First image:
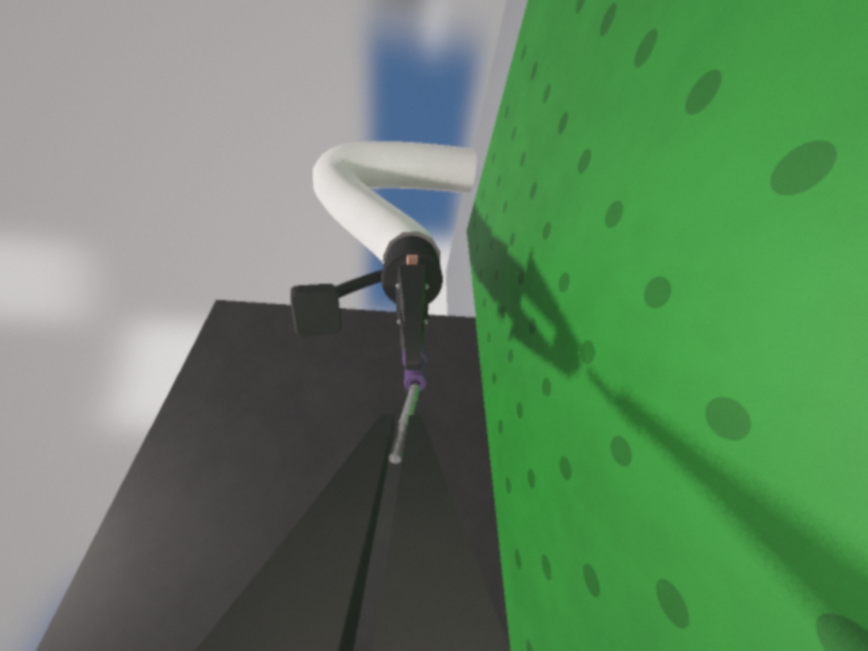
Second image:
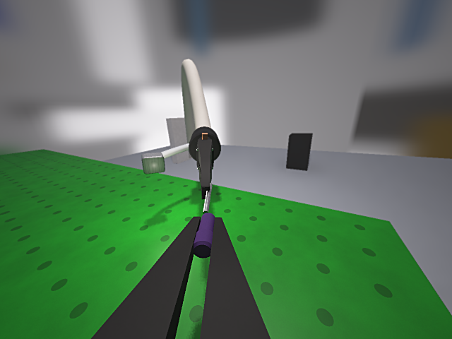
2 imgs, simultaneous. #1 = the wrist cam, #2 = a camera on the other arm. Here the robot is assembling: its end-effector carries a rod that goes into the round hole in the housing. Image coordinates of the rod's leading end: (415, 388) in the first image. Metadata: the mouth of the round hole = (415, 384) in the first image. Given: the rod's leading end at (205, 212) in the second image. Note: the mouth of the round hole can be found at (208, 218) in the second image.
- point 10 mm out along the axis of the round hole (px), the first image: (415, 396)
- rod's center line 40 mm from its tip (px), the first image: (397, 449)
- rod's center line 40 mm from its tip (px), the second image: (209, 186)
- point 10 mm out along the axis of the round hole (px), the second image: (209, 211)
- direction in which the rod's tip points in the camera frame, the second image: [-0.01, 0.51, -0.86]
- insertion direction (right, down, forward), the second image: [-0.01, 0.33, -0.94]
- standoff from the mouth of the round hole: 7.6 mm
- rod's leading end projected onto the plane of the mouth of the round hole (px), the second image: (204, 218)
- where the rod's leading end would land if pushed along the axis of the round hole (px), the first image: (415, 379)
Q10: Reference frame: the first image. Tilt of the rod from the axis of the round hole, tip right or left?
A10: right
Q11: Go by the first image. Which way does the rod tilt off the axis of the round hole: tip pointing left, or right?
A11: right
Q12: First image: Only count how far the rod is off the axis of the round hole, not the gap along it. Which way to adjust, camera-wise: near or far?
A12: Far.
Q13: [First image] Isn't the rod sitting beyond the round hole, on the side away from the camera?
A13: No
